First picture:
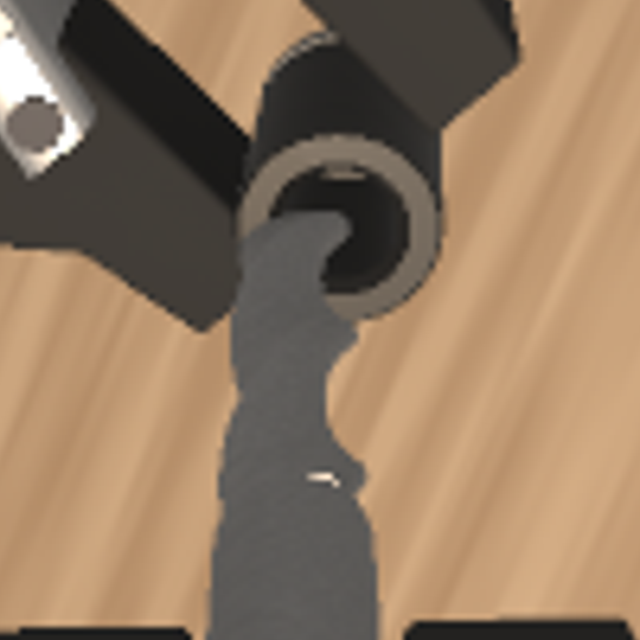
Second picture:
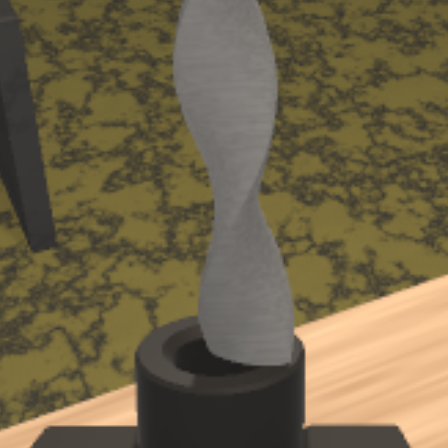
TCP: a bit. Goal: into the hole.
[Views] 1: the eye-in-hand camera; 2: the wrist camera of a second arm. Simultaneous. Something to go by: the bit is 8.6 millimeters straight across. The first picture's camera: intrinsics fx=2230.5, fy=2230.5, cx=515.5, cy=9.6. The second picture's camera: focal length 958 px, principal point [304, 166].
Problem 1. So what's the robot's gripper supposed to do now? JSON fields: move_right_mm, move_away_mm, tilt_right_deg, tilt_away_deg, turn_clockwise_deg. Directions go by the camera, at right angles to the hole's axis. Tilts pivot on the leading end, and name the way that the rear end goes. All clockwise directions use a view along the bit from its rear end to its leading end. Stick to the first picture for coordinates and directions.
{"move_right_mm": 3.3, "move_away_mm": -0.8, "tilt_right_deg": -3, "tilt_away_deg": 3, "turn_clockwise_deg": 0}
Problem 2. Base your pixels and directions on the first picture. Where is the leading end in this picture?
[294, 237]
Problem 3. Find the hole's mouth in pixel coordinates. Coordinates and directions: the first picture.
[339, 229]
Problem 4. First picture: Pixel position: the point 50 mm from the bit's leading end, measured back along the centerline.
[294, 545]
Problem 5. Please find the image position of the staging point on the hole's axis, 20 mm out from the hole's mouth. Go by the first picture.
[328, 341]
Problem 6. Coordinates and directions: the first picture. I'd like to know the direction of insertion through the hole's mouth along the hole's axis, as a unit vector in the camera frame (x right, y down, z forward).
[-0.04, -0.28, 0.96]
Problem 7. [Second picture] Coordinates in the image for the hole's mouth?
[220, 347]
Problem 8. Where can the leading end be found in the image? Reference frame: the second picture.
[249, 353]
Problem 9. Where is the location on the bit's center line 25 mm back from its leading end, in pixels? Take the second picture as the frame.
[226, 84]
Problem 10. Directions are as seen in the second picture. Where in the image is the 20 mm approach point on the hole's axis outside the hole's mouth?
[216, 140]
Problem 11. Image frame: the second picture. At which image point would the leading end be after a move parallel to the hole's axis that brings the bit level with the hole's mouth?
[249, 357]
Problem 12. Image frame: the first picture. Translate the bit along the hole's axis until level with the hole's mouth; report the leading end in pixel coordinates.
[294, 235]
